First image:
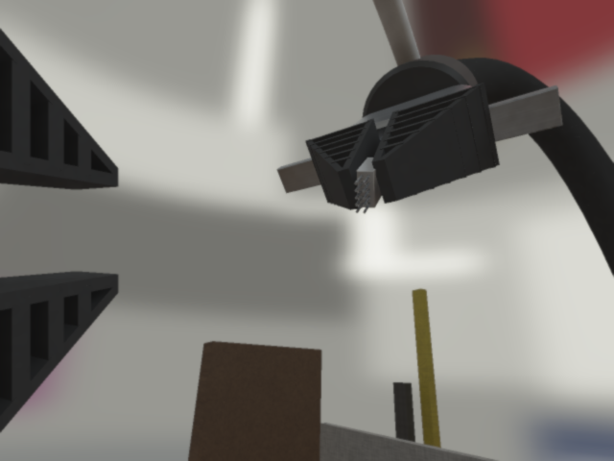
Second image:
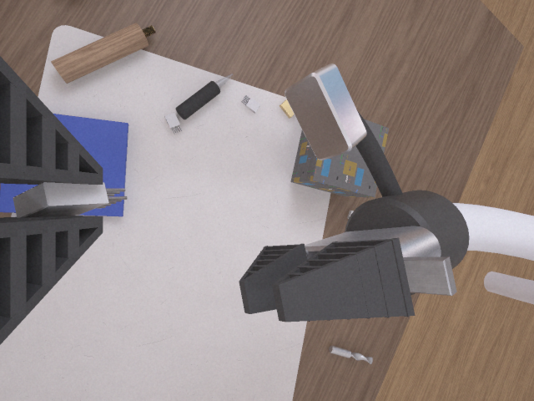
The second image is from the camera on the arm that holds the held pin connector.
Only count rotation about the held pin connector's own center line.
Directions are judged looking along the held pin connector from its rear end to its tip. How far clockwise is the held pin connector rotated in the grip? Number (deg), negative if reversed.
-16
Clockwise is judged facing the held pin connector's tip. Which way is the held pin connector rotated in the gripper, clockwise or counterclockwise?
Clockwise
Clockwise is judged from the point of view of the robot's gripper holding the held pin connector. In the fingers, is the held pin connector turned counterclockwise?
Yes
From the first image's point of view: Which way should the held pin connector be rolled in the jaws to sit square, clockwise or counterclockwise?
Counterclockwise
